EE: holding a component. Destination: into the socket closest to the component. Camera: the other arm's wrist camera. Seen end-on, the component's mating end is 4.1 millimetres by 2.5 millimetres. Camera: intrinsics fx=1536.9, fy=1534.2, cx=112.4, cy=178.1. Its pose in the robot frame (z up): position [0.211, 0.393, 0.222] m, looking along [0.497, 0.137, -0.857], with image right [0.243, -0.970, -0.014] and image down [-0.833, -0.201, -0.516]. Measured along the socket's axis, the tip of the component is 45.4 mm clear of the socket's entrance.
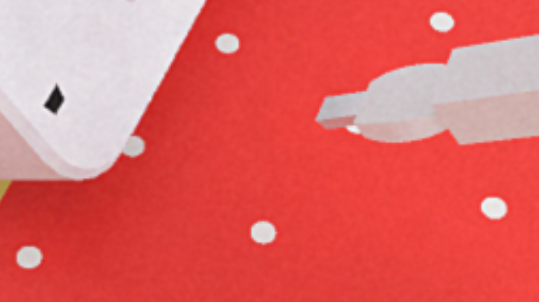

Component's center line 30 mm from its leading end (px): (527, 86)
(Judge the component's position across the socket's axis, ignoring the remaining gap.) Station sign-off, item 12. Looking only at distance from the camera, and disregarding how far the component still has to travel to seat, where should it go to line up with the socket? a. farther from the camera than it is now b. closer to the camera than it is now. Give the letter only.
b
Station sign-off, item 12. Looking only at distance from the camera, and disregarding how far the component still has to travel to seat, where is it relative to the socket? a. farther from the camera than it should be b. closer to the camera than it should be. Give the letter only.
a
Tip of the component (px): (324, 115)
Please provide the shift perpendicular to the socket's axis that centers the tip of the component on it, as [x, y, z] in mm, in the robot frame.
[-0.1, 3.5, 4.9]
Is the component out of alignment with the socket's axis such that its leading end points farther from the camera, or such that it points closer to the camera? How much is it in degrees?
Farther, 2°
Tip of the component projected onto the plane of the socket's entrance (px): (78, 122)
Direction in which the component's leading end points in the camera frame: [-0.71, 0.08, 0.70]
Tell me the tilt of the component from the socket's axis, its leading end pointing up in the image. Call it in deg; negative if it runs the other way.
-5
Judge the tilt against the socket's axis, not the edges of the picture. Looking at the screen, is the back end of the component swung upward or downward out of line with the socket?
upward
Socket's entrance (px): (55, 100)
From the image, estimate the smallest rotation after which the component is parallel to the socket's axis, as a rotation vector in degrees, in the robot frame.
[4, -2, -2]
